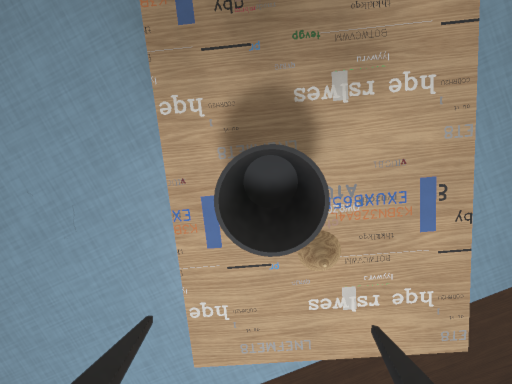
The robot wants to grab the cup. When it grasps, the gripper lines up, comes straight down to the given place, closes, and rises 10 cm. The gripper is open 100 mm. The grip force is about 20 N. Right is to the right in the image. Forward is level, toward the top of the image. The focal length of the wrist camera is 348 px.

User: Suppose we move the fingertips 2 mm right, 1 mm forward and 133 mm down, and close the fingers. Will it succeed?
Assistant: No

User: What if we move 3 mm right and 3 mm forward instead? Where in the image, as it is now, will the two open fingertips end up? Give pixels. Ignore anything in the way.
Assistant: [159, 313] and [378, 322]

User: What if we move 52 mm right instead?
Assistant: [266, 321] and [489, 330]

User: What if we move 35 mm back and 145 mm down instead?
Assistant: [208, 262] and [320, 267]

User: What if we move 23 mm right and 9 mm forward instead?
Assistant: [201, 302] and [424, 312]
